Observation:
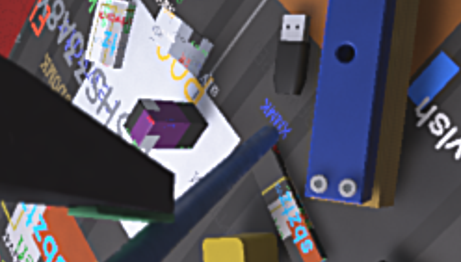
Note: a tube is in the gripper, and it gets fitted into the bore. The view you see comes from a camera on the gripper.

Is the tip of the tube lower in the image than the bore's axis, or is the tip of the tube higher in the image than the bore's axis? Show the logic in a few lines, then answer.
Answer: Tip at [269, 135], bore at [345, 52]
Gap along the axis ≈ 42.1 mm
Pushed straight in, it lands at [309, 135]
Its miss has a component of 88.3 px toward the bottom of the picture
Scale that way ≈ 2.75 px/mm
Offset = 88.3 / 2.75 = 32.1 mm
Final answer: Lower
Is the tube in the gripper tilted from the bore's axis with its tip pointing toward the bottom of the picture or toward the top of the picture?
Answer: Up
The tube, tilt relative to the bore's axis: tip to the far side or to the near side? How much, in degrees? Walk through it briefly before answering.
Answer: Tip at [269, 135]
50 mm back along its center line: [224, 176]
If it were straight, that would be at [194, 136]
The difference has a component of 35.0 px to the near side
At about 3.89 px/mm, that's 35.0 / 3.89 = 9.0 mm
Its rear end leans asin(9.0 / 50) = 10° that way, so its tip points to the far side
Final answer: Far side, 10°
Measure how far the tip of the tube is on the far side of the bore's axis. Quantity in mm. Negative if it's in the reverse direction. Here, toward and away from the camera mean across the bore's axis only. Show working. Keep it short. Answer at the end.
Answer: Tip at [269, 135], bore at [345, 52]
Gap along the axis ≈ 42.1 mm
Pushed straight in, it lands at [309, 135]
Its miss has a component of 16.5 px to the far side
Scale that way ≈ 2.65 px/mm
Offset = 16.5 / 2.65 = 6.2 mm
Final answer: 6.2
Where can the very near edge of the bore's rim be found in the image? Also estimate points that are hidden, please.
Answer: [354, 54]
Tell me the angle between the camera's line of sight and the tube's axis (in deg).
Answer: 16°
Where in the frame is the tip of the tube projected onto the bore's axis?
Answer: [312, 35]
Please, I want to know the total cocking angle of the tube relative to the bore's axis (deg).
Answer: 13°
